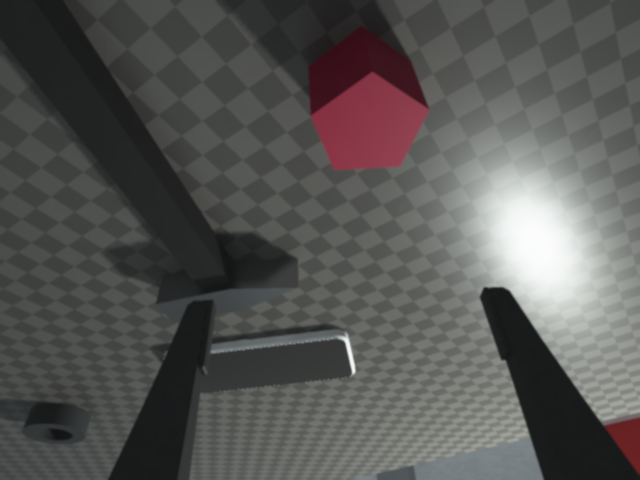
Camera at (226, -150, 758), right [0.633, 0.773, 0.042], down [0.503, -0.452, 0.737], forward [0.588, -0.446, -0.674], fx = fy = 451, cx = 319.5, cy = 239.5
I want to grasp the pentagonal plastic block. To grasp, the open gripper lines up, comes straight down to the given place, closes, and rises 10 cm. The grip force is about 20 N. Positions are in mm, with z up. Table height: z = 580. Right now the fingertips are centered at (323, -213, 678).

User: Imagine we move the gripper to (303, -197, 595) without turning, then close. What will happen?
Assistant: It's held firmly, and lifts cleanly.

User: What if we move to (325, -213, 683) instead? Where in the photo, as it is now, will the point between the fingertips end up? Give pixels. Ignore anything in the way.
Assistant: (354, 316)

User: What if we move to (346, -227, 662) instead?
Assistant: (350, 305)
